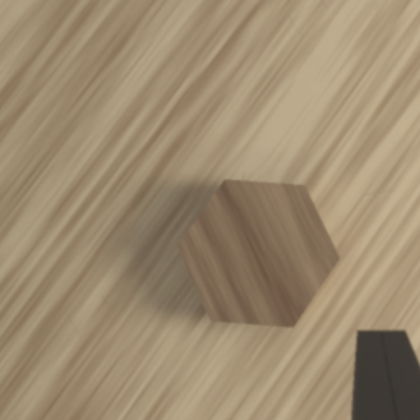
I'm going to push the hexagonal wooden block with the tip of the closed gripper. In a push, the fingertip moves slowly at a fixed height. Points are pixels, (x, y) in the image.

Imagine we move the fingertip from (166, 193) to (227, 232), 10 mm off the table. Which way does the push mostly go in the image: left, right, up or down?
right

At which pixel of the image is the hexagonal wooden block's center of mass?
(260, 252)

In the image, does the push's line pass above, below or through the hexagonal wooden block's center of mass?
Through it

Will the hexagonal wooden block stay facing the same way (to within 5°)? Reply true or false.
true
